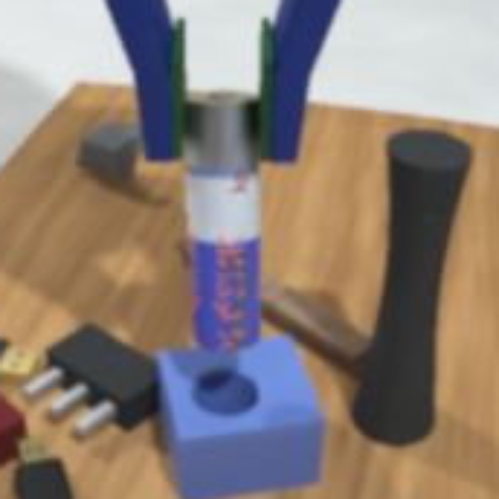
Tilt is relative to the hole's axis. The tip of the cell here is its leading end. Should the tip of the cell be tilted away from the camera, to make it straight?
Yes
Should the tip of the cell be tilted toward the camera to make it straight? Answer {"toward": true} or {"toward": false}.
{"toward": false}
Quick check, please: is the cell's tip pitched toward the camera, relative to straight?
Yes
